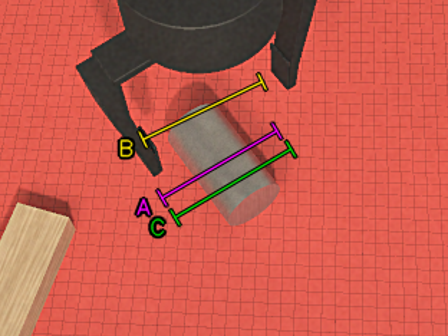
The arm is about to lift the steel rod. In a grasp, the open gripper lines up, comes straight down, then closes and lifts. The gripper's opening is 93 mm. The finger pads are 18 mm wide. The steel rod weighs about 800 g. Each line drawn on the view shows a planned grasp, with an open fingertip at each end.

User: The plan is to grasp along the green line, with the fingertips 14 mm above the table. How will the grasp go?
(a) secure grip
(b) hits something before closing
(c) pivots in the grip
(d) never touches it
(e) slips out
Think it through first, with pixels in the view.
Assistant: Open fingertips: [175, 217] and [290, 149]
Way in: clear.
The fingers overlap it by 28 mm from their tips.
Width at the pads: 42 mm
Once gripped, the pads press on it head-on.
Weight: about 800 g
Center of mass: [223, 164], 13 mm horizontally from the middle of where it's gripped
The pads can hold that.
Answer: a
